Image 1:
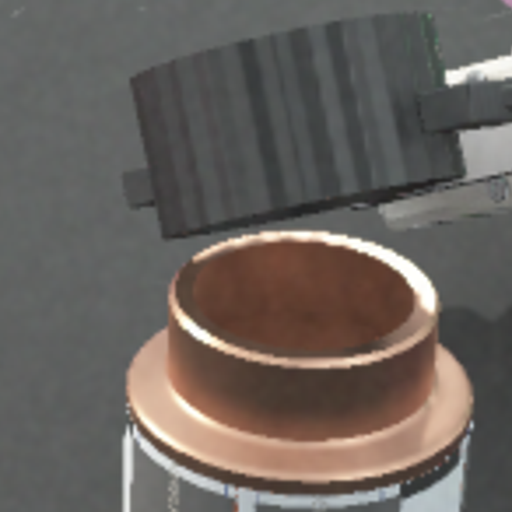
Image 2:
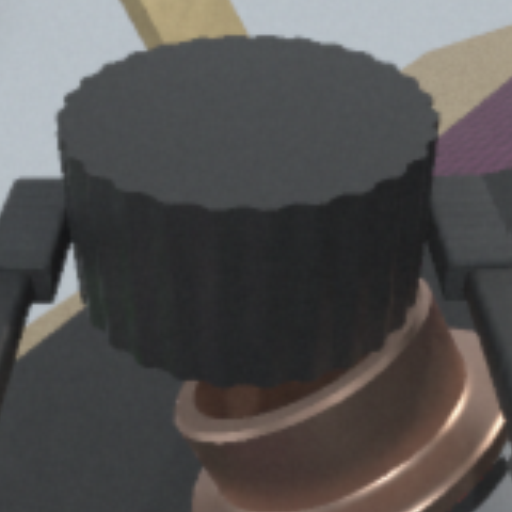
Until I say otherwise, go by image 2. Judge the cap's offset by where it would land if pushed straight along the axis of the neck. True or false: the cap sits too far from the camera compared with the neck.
False

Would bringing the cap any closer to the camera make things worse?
Yes

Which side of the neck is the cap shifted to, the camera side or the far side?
The camera side, 2 mm.

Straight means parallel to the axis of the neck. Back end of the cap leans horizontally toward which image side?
Right

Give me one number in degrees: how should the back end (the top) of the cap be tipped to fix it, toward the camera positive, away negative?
-25°

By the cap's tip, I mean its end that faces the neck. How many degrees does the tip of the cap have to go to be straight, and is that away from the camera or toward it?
25°, toward the camera
